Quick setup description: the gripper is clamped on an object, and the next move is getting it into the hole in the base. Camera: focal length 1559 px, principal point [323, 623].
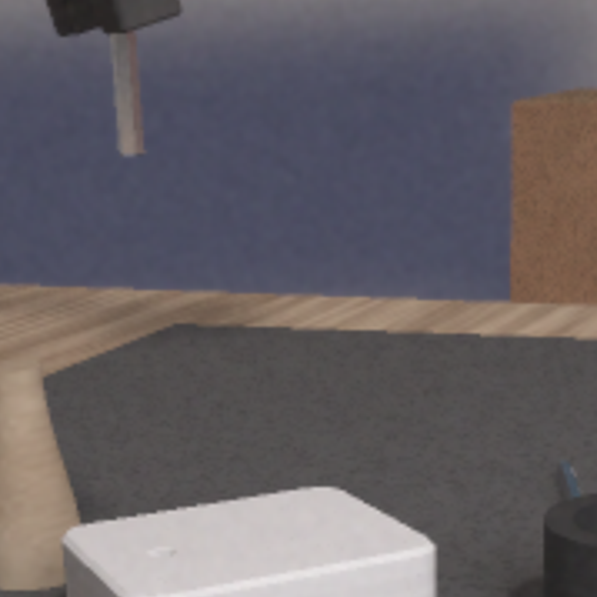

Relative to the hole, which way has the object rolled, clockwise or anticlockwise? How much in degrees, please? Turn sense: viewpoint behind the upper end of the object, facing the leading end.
Hard to tell from this view: somewhere between 31.0° clockwise and 30.0° anticlockwise. I'd look again from closer, or from another side.
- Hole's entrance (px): [161, 552]
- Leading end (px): [132, 154]
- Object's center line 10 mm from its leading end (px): [126, 84]
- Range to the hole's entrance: 25.8 cm
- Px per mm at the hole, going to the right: 6.1
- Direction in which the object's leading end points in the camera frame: [0.03, 0.93, 0.36]
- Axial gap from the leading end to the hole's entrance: 63 mm
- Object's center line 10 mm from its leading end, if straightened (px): [126, 84]
